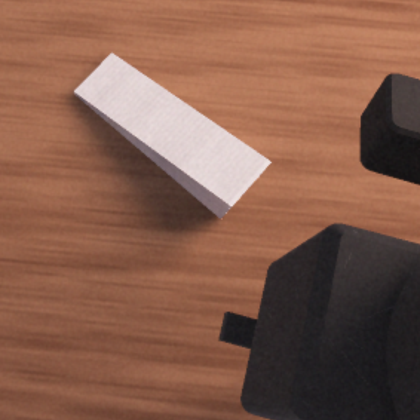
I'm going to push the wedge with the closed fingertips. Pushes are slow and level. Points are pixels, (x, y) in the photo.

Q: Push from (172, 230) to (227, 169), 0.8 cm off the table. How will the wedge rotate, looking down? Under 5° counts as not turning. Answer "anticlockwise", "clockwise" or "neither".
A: anticlockwise
